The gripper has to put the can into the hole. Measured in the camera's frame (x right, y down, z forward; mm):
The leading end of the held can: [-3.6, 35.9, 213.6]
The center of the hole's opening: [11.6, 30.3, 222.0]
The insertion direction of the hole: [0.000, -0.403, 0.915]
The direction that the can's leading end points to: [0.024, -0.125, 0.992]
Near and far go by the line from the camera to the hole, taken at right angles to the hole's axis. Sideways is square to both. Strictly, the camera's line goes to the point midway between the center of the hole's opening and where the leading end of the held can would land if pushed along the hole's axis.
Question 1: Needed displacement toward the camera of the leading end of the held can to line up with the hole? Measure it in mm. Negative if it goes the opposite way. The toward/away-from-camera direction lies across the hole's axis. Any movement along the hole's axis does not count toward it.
1.2
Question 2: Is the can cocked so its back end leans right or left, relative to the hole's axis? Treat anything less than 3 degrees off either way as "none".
none
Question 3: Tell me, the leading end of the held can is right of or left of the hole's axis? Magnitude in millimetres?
Left, 15.2 mm
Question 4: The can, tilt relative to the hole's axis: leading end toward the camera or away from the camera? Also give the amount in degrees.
Away, 16.7 degrees
